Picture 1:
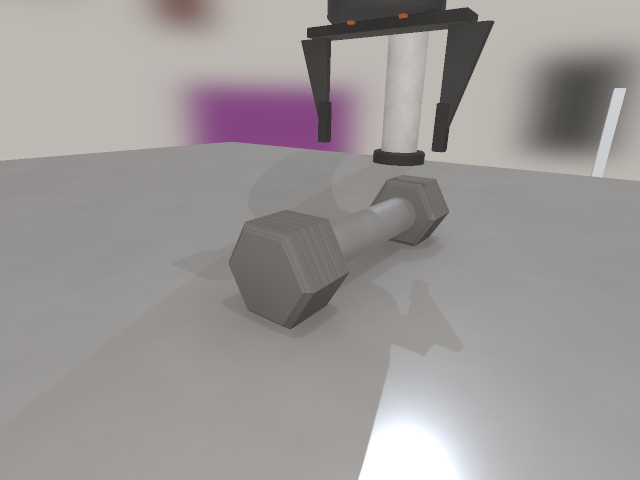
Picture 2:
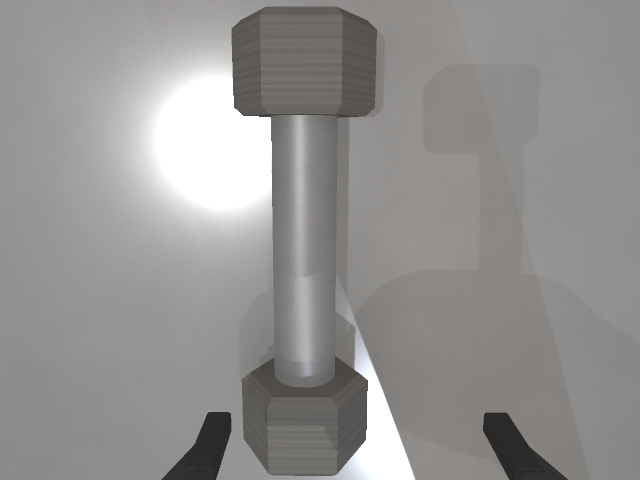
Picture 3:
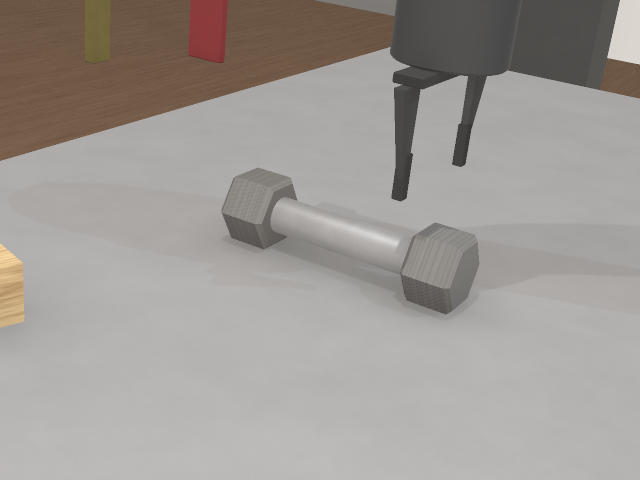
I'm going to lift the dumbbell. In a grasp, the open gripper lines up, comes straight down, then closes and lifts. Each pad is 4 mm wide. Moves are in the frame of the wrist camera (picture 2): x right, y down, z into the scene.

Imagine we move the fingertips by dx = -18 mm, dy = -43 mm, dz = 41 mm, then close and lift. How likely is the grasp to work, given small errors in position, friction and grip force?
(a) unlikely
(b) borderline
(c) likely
c

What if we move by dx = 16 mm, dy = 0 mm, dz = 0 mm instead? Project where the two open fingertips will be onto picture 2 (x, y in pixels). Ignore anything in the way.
(282, 421) and (534, 421)

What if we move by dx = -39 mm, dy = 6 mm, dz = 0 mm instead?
(106, 439) and (357, 439)

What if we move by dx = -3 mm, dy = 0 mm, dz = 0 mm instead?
(223, 421) and (474, 421)

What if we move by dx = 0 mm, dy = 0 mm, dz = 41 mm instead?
(249, 384) and (449, 384)
